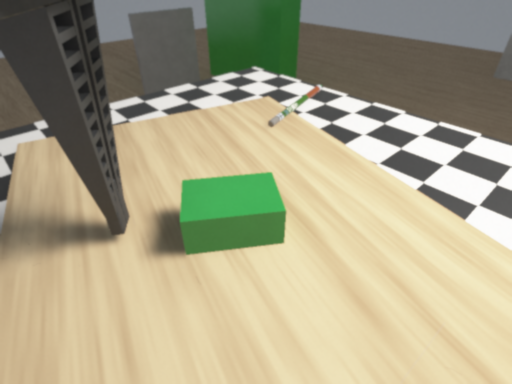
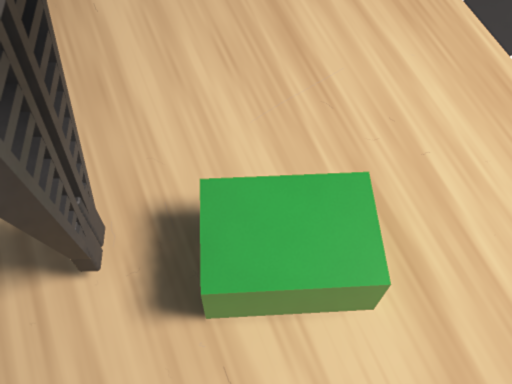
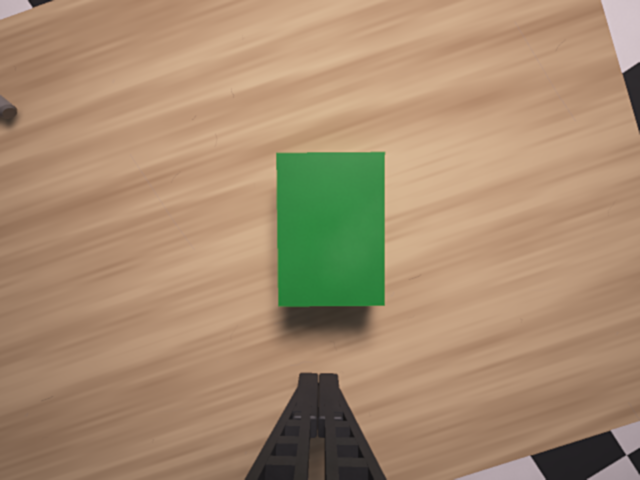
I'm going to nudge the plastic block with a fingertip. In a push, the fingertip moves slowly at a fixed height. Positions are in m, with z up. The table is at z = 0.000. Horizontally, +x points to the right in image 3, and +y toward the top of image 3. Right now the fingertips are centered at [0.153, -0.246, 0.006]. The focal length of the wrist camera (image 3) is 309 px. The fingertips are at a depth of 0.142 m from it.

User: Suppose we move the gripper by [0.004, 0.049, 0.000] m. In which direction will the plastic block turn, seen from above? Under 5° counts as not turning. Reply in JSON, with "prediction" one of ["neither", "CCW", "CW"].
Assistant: {"prediction": "neither"}
